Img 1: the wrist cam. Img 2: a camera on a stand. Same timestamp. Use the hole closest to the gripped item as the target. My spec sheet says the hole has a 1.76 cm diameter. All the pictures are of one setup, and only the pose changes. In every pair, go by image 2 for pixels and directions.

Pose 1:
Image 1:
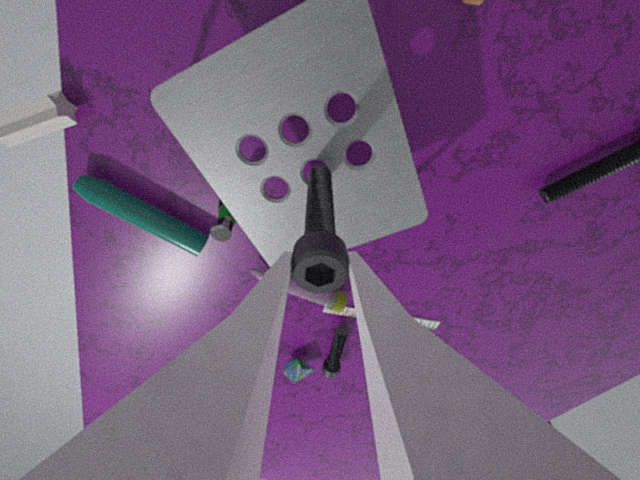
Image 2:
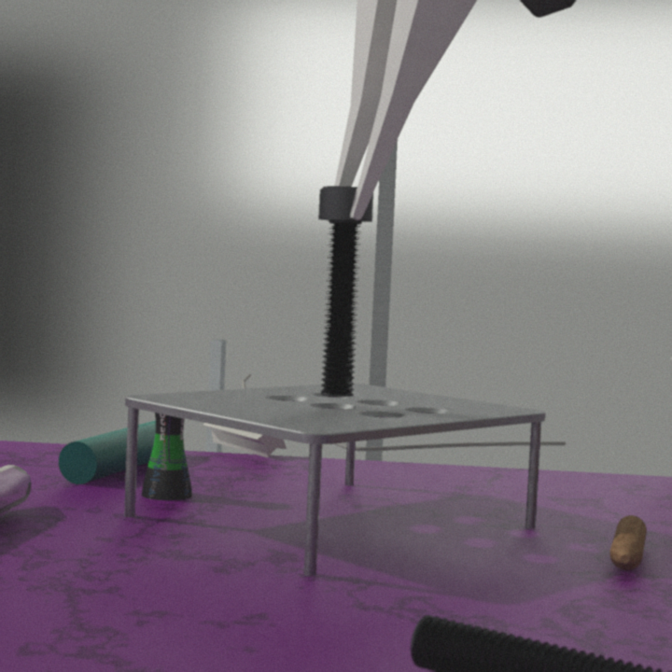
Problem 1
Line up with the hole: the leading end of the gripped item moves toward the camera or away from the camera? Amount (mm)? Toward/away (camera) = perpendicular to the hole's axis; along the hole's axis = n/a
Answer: 2.3 mm away
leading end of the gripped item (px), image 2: (337, 395)

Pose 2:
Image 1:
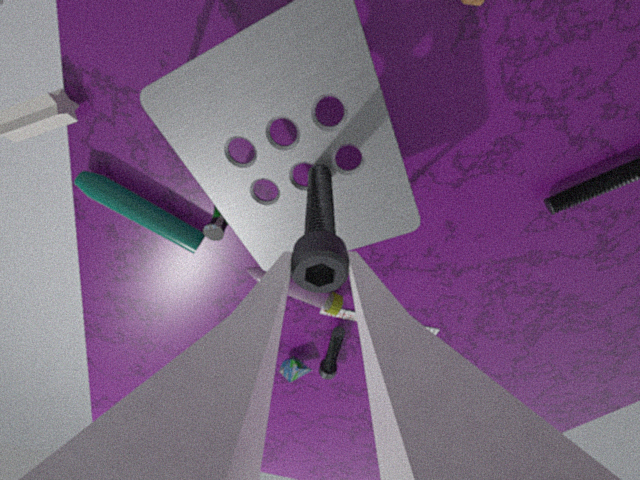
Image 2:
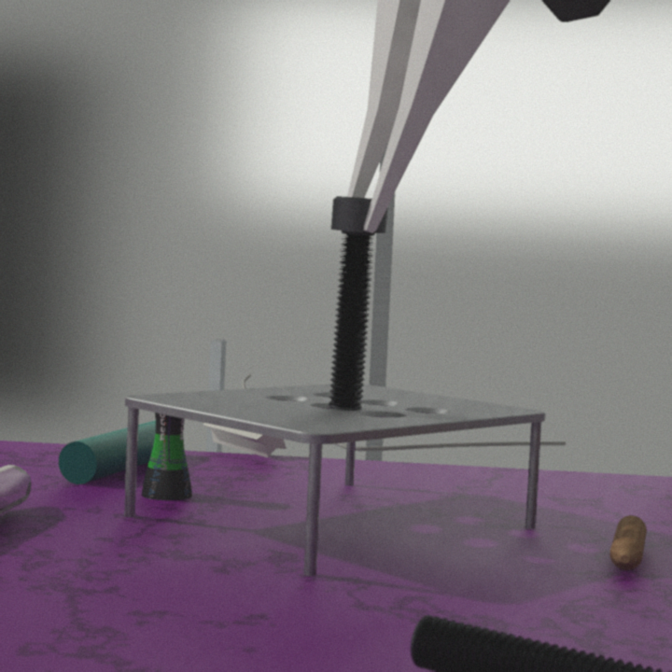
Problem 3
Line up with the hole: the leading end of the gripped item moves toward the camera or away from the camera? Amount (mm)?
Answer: 8.6 mm away
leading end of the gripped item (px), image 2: (345, 407)
